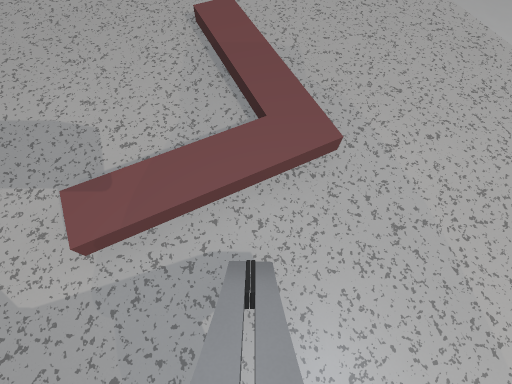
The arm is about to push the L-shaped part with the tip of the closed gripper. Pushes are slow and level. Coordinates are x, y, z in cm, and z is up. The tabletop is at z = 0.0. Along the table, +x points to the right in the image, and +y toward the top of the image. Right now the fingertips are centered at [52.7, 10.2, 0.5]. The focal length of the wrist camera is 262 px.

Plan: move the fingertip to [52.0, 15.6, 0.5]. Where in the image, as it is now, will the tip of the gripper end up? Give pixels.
[237, 147]

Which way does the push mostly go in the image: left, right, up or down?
up

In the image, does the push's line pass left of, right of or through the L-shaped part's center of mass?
Through it

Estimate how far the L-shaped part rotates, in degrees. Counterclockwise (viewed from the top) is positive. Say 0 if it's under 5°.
0
